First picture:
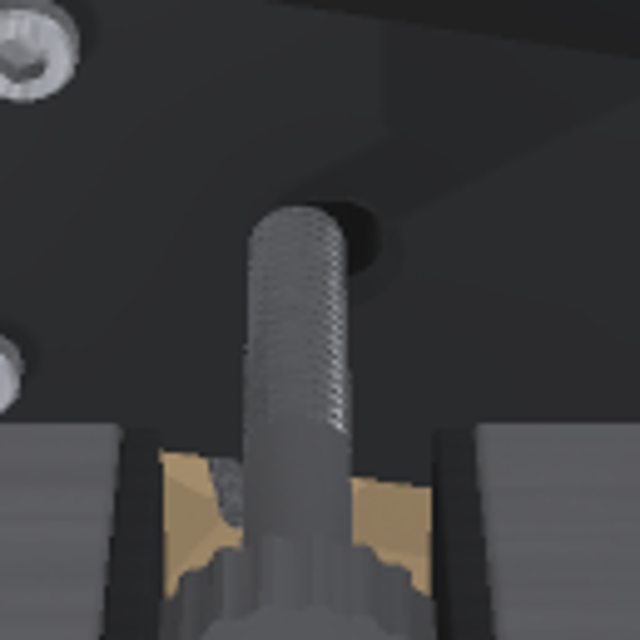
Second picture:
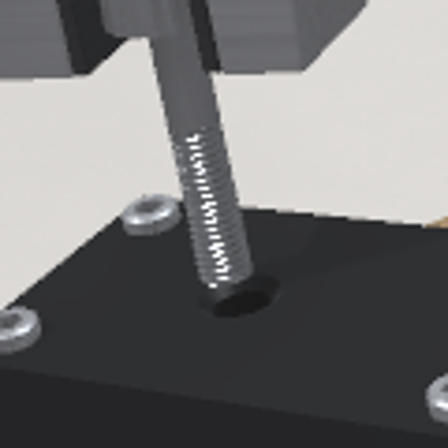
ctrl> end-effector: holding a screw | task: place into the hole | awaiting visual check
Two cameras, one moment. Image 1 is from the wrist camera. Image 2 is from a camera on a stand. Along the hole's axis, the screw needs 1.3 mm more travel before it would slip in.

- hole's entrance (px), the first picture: (330, 253)
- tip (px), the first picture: (297, 241)
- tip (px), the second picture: (227, 275)
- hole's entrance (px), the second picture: (239, 295)
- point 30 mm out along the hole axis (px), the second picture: (177, 42)
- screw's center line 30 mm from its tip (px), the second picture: (171, 18)
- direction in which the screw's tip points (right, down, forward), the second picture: [0.20, 0.95, 0.23]
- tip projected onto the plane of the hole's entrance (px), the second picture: (229, 285)
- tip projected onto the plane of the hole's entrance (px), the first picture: (297, 227)
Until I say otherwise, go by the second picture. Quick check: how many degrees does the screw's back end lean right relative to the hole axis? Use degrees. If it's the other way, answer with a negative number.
1
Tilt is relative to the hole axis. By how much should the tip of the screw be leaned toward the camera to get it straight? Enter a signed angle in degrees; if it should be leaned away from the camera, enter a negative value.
-2°
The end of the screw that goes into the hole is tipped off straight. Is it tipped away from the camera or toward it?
toward
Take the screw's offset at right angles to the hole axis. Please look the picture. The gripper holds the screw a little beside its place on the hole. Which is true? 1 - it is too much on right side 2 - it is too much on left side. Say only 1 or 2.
2
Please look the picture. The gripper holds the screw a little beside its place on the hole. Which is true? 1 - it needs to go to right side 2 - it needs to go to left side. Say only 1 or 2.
1
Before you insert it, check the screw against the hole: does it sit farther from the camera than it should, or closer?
Farther
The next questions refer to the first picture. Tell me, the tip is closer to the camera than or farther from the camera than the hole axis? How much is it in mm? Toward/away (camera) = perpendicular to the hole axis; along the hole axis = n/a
closer, 2.1 mm
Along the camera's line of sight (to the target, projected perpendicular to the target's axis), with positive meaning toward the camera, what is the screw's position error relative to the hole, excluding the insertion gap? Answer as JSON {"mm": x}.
{"mm": 2.1}
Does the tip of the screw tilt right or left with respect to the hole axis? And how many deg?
0 degrees
